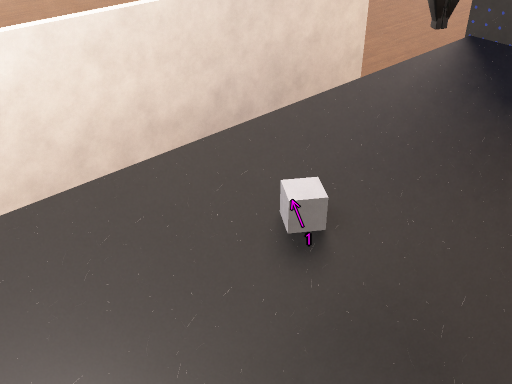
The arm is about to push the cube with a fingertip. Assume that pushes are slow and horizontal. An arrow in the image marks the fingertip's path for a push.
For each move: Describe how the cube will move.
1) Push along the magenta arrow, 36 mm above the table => It slides, and turns clockwise by about 15° (seen from above).
